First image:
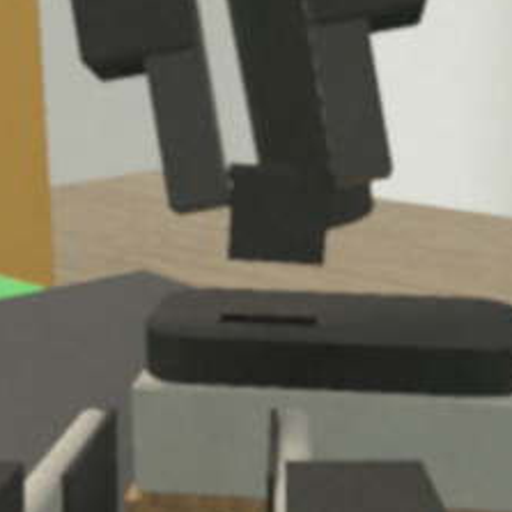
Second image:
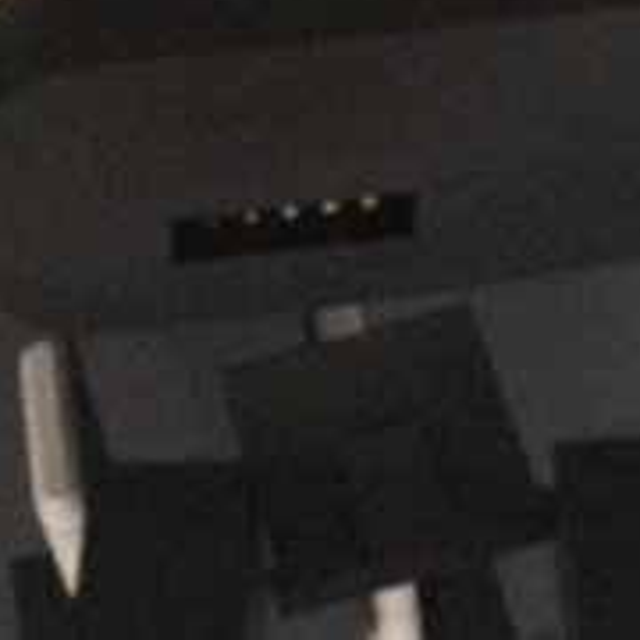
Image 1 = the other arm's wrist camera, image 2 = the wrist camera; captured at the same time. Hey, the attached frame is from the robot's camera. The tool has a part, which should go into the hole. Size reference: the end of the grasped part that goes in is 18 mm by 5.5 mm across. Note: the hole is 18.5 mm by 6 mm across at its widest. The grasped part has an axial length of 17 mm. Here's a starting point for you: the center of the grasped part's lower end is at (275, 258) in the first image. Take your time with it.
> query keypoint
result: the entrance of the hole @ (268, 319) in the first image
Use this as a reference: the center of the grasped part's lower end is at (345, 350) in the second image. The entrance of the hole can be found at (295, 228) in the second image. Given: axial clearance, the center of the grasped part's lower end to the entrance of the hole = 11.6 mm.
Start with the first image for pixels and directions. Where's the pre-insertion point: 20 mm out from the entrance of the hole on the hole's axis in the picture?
(268, 215)
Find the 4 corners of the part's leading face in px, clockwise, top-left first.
(228, 251), (322, 257), (323, 266), (227, 260)
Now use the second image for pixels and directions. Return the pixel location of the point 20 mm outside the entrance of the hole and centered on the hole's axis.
(353, 462)
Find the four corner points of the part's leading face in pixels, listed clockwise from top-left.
(216, 367), (467, 298), (467, 331), (225, 398)
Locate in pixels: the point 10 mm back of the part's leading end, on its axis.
(387, 475)
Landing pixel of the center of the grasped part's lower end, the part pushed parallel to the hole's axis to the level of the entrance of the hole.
(311, 218)
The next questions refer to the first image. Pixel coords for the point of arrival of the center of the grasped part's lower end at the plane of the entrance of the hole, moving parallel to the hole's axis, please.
(275, 318)
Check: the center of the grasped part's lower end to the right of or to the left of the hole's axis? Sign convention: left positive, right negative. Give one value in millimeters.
-1
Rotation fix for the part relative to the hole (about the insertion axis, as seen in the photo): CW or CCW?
CW
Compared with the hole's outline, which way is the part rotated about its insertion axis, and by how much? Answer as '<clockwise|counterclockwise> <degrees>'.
counterclockwise 8
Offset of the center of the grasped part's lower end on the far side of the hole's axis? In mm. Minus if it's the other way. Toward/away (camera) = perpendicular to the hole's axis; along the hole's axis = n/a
1
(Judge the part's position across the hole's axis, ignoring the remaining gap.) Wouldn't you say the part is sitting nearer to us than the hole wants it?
No
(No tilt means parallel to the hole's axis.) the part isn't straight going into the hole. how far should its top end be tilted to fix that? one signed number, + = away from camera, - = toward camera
+5°
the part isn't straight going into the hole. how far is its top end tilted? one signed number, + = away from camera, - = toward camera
-5°
